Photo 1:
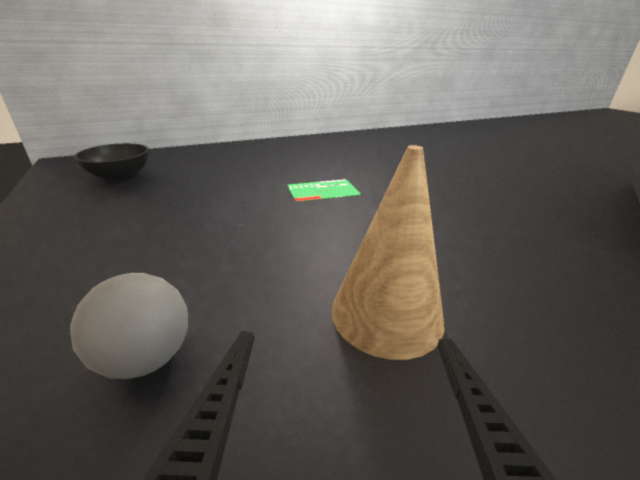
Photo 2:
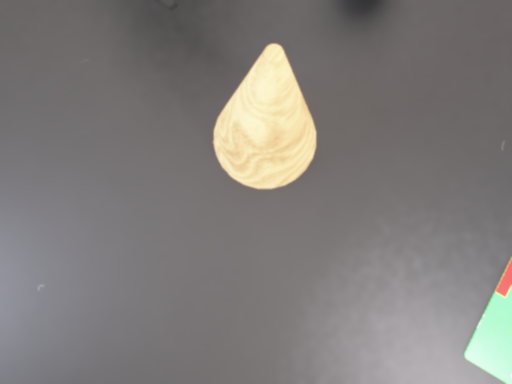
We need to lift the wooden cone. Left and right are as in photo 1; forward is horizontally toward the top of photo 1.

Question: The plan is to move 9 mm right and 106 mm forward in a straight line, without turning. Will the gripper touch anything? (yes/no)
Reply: yes
